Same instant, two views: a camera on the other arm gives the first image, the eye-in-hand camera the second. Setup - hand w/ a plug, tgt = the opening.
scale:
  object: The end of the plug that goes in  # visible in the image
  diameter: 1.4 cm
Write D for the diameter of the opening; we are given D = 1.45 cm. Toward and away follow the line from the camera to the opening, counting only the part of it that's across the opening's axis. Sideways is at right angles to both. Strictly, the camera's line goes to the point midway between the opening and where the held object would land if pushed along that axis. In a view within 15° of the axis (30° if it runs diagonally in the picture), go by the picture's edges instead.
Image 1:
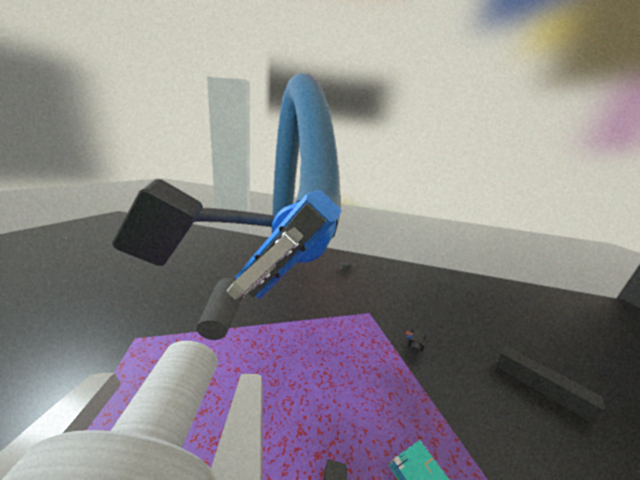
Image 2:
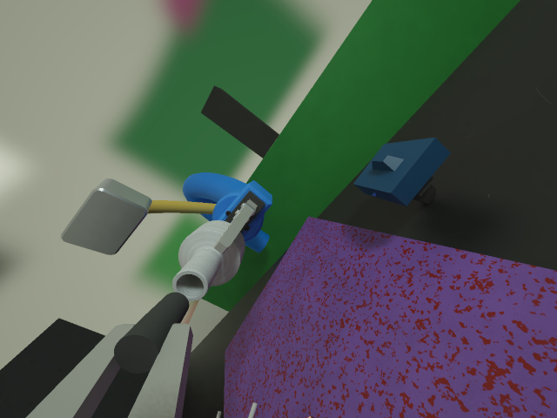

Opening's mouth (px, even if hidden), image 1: (192, 357)
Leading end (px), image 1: (211, 330)
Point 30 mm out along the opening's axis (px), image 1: (223, 302)
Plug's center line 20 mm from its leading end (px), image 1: (226, 297)
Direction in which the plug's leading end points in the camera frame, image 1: [0.05, 0.48, -0.88]
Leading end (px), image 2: (175, 304)
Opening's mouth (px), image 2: (189, 286)
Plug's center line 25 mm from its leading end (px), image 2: (139, 350)
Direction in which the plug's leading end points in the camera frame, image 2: [-0.02, -0.15, 0.99]
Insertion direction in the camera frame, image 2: [-0.02, -0.21, 0.98]
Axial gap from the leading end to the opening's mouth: 12.2 mm
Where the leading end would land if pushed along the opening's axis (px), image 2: (187, 288)
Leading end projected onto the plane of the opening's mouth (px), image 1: (198, 356)

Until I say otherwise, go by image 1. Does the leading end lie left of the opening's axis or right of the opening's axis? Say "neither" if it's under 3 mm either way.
neither

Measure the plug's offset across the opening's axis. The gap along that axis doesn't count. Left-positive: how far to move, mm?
1.6 mm

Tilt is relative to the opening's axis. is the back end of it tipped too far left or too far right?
left

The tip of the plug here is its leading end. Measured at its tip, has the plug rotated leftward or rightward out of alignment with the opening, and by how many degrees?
Rightward, 3°

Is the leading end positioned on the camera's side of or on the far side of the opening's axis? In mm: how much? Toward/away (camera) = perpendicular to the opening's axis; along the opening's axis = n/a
Camera's side, 1.3 mm

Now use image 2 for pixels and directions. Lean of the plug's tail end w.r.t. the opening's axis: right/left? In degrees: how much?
Left, 2°

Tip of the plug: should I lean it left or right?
Left.

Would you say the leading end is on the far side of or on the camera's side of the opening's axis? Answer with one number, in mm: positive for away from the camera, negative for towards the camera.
2.0

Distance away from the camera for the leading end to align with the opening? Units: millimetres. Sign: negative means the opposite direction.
-2.0
